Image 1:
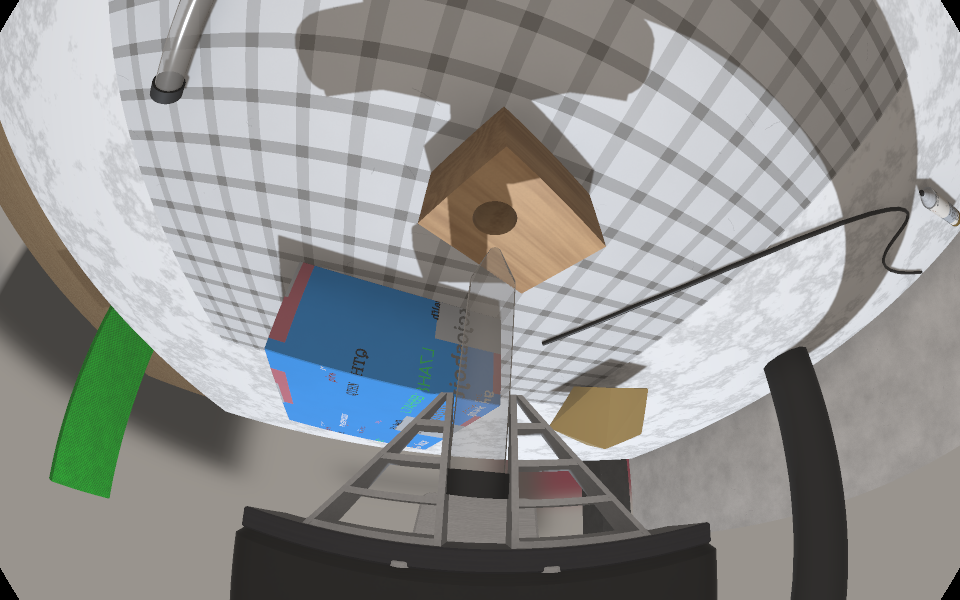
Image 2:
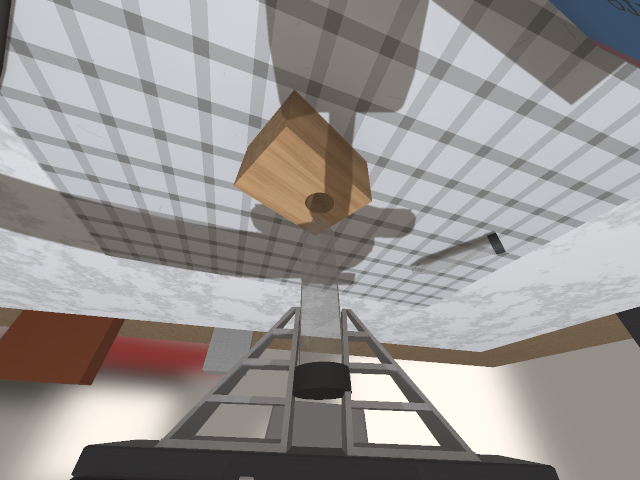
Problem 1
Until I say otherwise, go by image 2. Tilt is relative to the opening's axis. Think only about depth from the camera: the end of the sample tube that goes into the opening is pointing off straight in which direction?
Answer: Away from the camera
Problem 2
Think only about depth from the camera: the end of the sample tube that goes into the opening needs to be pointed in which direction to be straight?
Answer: Toward the camera
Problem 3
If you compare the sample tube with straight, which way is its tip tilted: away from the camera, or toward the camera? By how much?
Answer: Away from the camera, 6 degrees
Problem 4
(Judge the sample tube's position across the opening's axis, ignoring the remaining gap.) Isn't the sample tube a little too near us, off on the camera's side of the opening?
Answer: Yes
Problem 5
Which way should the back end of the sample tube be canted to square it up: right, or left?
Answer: It should be canted left.
